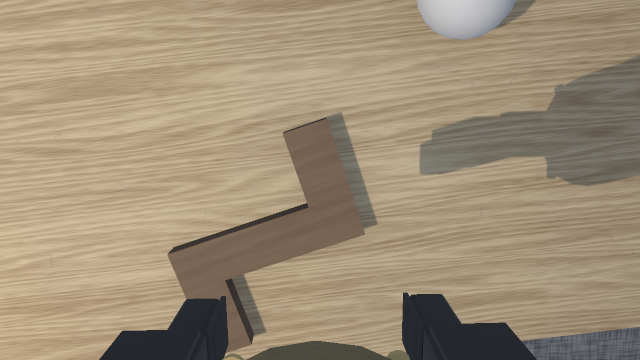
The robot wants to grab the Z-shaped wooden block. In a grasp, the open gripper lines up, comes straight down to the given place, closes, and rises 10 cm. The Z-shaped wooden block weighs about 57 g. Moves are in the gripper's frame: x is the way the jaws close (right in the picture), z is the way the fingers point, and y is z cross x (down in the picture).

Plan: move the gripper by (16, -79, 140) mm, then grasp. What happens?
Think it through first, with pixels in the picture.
Open fingertips: (288, 91) and (384, 89)
Their height above the table: 8 mm
Way in: clear.
Between the pads: nothing. They close 8 mm to the side of it.
Answer: The fingers miss it, and close on air.

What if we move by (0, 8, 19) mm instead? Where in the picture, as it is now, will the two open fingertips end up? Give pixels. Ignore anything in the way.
(237, 314) and (391, 311)

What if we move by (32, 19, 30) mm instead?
(319, 323) and (461, 320)
